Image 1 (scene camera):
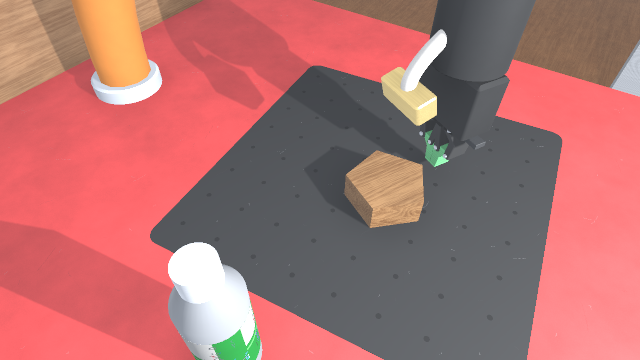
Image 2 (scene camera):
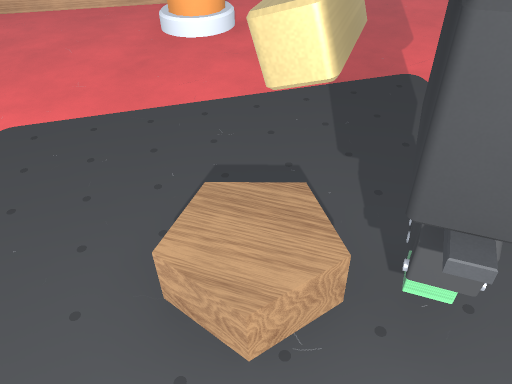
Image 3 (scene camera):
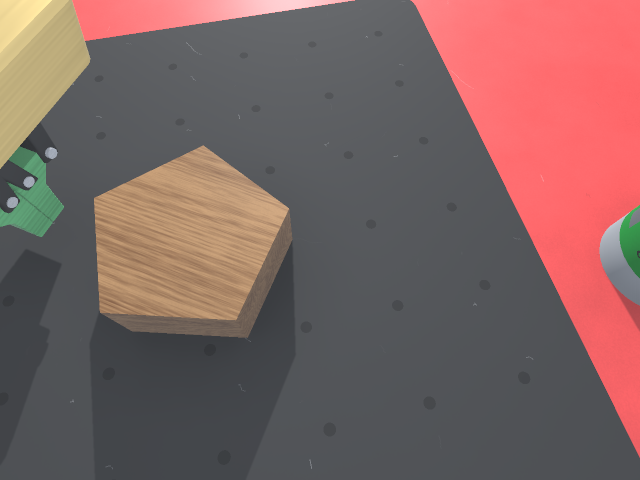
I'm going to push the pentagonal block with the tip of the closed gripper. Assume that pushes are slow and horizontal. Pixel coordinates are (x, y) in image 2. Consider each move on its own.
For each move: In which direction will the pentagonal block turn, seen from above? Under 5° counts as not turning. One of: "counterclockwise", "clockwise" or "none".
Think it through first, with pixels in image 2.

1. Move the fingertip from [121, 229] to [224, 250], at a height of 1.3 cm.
Center of mass: [252, 255]
Looking along the push, its line passes 0.1 cm left of the center of mass.
That leaves almost no lever to turn it.
Answer: none

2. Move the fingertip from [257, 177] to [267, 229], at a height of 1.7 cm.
Center of mass: [252, 255]
Looking along the push, its line passes 0.8 cm left of the center of mass.
Pushing on the left turns it clockwise.
Answer: clockwise

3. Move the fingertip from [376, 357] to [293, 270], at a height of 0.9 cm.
Center of mass: [252, 255]
Looking along the push, its line passes 1.3 cm right of the center of mass.
Pushing on the right turns it counterclockwise.
Answer: counterclockwise

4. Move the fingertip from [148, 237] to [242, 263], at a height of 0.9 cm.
Center of mass: [252, 255]
Looking along the push, its line passes 0.1 cm right of the center of mass.
That leaves almost no lever to turn it.
Answer: none
